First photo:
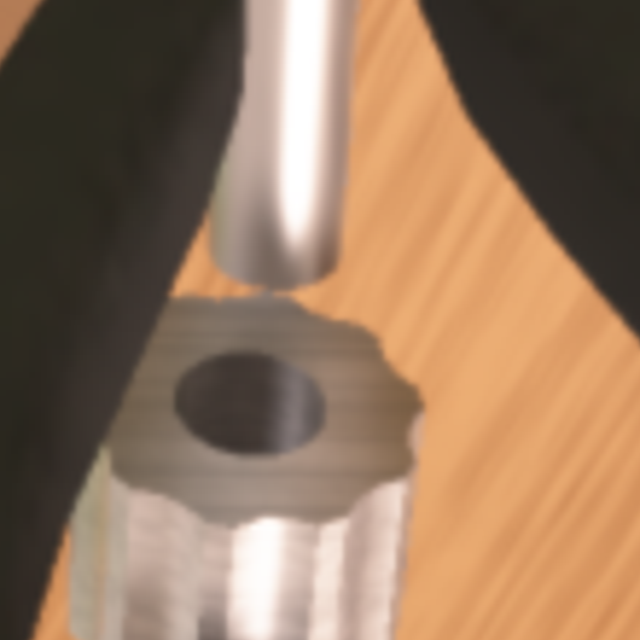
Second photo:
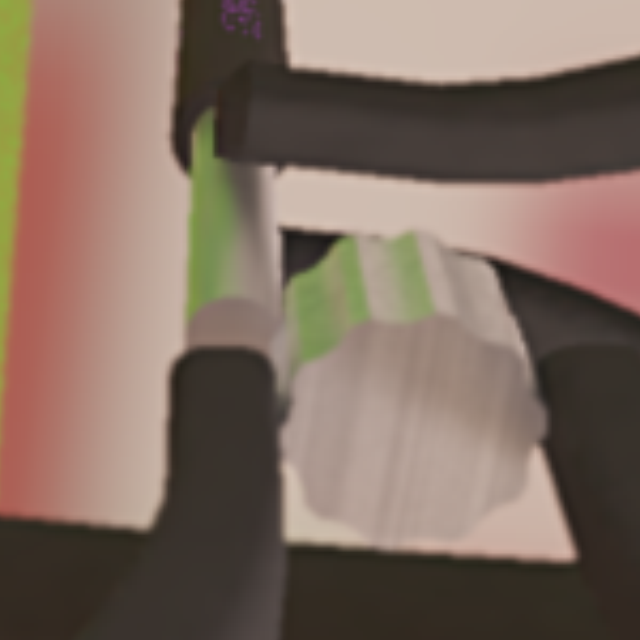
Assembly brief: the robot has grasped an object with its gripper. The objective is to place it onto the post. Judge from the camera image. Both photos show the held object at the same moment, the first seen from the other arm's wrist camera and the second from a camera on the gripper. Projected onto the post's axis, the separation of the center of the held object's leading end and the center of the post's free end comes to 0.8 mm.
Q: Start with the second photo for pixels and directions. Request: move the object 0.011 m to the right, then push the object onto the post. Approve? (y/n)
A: No. That move goes the wrong way. Move the object 0.011 m to the left. Then slide it straight on.
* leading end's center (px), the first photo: [250, 403]
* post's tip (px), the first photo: [274, 245]
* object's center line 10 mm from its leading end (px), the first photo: [237, 558]
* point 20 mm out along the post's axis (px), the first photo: [259, 533]
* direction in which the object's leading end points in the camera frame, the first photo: [0.03, -0.90, -0.44]
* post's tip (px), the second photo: [233, 342]
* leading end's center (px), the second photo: [392, 341]
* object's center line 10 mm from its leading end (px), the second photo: [406, 406]
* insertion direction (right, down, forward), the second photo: [0.02, -0.43, 0.90]
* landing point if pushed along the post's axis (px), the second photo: [392, 336]
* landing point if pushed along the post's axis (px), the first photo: [250, 390]
